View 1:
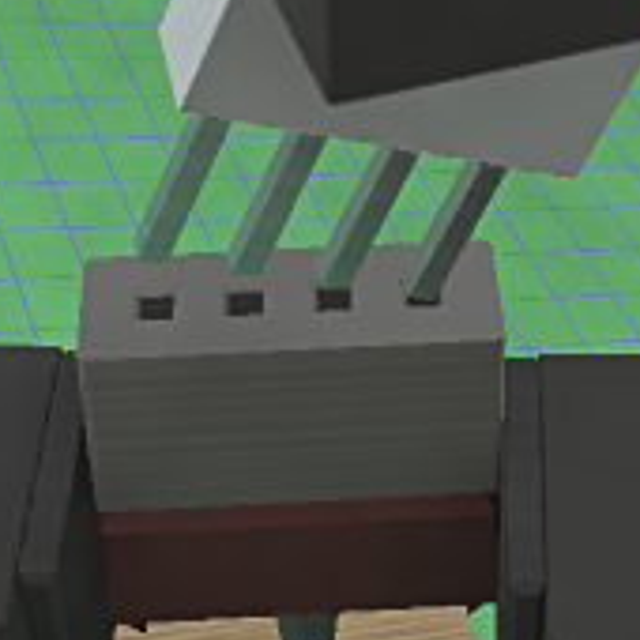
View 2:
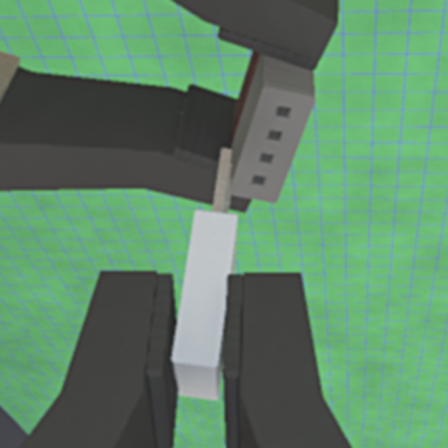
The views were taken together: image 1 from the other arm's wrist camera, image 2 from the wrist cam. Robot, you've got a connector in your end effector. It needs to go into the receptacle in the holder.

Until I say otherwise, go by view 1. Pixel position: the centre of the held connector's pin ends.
(287, 271)

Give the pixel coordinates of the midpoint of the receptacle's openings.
(290, 297)

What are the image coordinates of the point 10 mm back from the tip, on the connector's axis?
(361, 126)

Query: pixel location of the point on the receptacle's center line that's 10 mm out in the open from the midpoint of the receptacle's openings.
(282, 159)

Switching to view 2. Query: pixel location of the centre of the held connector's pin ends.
(226, 172)

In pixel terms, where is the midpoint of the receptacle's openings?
(270, 148)

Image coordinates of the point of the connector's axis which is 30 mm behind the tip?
(199, 362)

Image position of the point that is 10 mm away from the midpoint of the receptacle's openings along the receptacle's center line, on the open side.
(270, 189)

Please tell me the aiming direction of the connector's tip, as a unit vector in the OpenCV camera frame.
[0.13, -0.88, 0.46]

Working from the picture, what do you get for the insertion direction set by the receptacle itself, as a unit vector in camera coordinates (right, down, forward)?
[0.03, -0.63, 0.77]

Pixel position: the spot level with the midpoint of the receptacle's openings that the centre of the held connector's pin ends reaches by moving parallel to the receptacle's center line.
(228, 139)

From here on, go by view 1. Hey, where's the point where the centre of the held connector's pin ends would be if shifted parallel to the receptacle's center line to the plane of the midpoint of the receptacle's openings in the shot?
(293, 386)

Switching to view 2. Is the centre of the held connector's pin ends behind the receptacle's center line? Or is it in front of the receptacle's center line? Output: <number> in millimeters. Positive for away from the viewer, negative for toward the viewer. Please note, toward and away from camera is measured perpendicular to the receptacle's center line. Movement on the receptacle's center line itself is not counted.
-2

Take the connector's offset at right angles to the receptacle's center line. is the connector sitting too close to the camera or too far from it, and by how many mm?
too close to the camera, 2 mm

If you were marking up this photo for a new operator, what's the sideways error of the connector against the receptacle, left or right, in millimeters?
Left, 7 mm

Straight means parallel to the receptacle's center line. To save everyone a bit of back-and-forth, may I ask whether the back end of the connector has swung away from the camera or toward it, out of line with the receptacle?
Away

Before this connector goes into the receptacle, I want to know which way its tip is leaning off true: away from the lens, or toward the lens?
Toward the lens

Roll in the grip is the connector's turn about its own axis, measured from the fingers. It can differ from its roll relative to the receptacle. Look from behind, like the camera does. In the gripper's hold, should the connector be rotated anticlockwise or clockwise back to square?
It should be rotated anticlockwise by 2.2 degrees.

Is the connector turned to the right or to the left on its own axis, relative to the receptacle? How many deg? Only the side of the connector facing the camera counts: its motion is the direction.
Left, 11.2 degrees

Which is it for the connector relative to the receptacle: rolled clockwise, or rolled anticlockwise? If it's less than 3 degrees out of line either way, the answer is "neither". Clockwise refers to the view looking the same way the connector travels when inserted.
Anticlockwise

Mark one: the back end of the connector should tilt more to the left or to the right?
right

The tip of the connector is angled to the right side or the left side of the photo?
It is angled to the right side.
